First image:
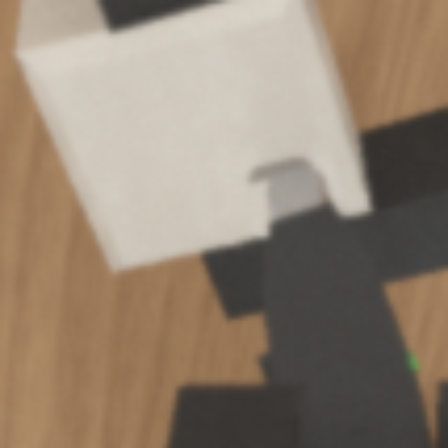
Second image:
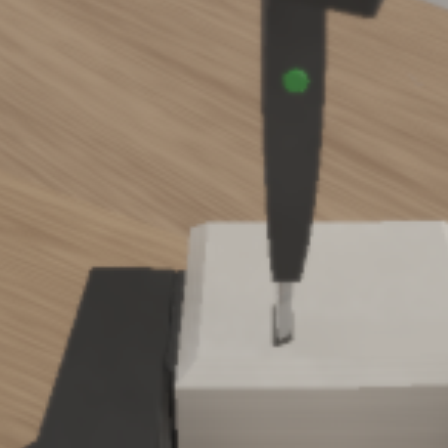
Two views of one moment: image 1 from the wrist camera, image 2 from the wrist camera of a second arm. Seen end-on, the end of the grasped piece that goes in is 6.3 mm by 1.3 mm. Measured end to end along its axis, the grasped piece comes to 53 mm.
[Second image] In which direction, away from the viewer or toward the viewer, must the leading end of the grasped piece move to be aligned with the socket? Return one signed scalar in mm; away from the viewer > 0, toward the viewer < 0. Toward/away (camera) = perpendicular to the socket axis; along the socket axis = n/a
1

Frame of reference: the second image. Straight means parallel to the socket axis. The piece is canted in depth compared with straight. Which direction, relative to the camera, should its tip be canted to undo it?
Toward the camera

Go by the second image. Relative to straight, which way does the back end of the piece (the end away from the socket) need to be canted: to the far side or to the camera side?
Far side

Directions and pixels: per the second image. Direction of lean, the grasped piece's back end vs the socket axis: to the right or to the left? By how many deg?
right, 1°
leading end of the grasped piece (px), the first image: [292, 174]
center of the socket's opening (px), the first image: [279, 169]
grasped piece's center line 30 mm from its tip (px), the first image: [344, 373]
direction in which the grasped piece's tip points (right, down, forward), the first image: [-0.17, -0.41, 0.90]
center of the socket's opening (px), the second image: [282, 324]
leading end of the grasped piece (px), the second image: [282, 321]
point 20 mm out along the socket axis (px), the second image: [284, 150]
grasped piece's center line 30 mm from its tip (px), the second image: [291, 56]
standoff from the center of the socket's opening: 1 mm
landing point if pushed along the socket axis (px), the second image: [282, 332]
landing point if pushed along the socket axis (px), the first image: [291, 166]
